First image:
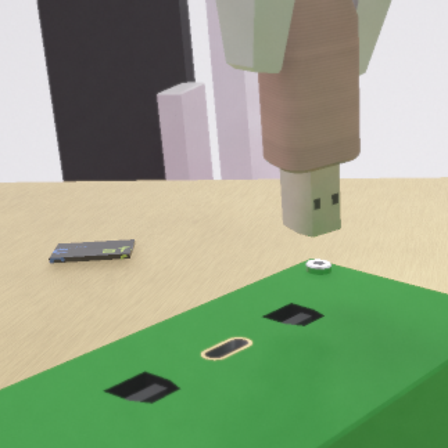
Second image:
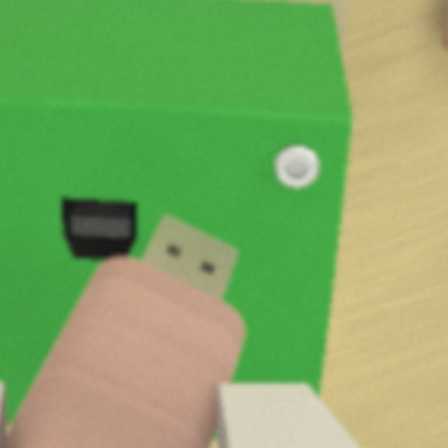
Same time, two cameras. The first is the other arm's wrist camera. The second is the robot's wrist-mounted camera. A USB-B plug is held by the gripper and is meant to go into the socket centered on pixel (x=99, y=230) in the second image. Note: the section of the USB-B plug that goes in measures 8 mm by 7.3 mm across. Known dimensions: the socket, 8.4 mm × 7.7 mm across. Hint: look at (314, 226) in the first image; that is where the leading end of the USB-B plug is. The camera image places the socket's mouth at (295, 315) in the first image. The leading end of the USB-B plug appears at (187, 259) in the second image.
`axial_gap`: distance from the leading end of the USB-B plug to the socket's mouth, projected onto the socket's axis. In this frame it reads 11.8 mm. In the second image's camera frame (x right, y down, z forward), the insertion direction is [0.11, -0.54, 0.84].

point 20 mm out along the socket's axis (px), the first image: (299, 195)
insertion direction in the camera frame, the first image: [-0.07, 0.89, 0.45]
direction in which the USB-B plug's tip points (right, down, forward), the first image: [0.00, 0.83, 0.55]
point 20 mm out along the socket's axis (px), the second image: (71, 329)
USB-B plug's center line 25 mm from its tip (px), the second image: (123, 408)
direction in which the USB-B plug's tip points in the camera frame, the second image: [0.25, -0.53, 0.81]
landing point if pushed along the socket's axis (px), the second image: (194, 205)
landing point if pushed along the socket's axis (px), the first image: (312, 293)

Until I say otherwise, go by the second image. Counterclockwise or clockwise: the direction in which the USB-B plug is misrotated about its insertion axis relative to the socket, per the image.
clockwise

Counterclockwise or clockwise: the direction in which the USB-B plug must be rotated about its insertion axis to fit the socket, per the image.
counterclockwise

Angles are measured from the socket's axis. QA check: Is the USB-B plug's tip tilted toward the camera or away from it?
The tip is tilted 2° toward the camera.

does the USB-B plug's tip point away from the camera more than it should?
no

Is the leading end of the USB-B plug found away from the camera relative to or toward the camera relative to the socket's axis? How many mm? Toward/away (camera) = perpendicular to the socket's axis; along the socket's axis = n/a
toward, 5 mm

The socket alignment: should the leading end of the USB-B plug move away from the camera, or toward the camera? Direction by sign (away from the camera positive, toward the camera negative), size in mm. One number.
5

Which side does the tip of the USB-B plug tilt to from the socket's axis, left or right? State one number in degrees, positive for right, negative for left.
8

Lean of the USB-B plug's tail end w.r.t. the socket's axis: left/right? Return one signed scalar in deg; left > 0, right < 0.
8

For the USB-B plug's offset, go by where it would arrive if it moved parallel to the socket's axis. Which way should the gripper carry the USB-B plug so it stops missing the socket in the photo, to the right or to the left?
It should carry it to the left.

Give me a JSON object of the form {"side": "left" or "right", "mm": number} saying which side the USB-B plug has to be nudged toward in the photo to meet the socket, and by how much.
{"side": "left", "mm": 10}

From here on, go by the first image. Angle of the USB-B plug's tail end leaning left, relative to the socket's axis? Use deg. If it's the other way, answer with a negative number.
4

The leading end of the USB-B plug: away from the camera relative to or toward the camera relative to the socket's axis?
away

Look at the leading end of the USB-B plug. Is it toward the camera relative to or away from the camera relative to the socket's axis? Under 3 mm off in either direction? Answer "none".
away
